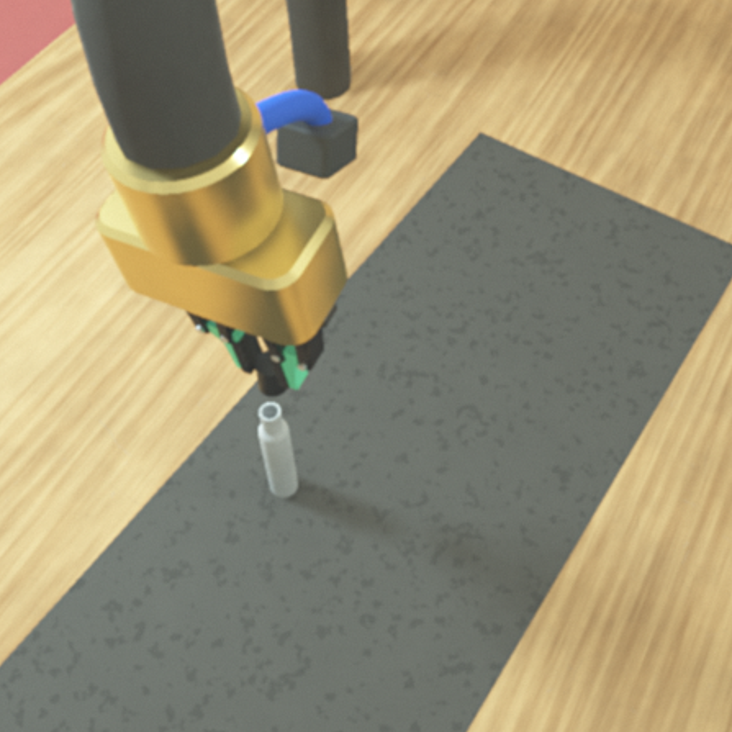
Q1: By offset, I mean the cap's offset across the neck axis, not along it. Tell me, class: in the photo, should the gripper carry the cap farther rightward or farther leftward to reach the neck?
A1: It should carry it farther leftward.
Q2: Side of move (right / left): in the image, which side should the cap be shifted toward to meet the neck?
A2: Left
